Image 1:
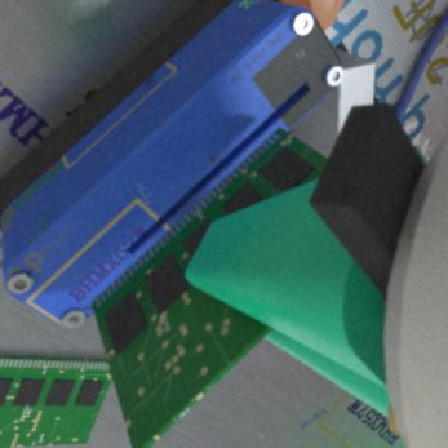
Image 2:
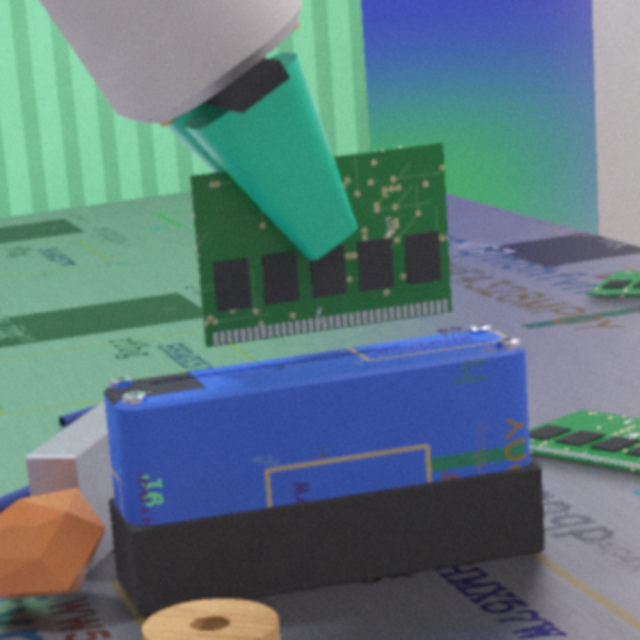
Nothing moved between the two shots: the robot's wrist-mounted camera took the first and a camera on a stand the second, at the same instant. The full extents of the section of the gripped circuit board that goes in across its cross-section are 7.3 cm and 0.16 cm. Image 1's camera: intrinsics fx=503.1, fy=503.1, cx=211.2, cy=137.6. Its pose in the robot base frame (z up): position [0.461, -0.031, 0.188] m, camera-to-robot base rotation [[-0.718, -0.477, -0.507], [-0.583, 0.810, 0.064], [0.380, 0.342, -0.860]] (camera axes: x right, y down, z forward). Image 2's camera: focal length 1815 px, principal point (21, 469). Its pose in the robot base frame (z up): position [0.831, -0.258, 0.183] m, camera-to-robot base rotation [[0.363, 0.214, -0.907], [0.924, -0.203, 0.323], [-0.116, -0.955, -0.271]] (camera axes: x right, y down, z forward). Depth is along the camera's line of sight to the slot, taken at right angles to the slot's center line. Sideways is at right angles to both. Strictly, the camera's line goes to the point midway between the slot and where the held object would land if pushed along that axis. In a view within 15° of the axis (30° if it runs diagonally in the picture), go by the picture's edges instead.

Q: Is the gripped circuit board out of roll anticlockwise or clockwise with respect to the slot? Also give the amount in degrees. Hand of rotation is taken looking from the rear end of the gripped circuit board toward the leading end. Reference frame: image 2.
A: 0.0°
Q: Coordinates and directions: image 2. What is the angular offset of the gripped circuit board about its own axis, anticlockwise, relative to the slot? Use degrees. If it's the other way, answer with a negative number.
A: 0.0
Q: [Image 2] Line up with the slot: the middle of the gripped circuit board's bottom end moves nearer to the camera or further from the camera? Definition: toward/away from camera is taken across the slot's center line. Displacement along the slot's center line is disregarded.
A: nearer
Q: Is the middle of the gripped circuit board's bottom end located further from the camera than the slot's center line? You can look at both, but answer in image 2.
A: yes
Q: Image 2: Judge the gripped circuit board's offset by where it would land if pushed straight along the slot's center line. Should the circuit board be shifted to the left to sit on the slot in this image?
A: Yes
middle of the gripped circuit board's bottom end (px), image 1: (188, 214)
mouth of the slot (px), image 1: (219, 168)
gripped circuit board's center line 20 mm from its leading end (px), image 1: (215, 252)
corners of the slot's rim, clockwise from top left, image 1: (128, 249), (304, 85), (308, 91), (133, 253)
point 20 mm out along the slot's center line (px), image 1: (248, 197)
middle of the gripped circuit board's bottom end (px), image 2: (329, 329)
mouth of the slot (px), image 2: (276, 364)
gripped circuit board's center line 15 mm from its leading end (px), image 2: (325, 278)
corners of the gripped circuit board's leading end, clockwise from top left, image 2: (210, 346), (445, 312), (447, 312), (211, 347)
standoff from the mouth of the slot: 8.3 mm
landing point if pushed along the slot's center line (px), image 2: (331, 357)
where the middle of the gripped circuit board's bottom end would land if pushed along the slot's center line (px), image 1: (178, 201)
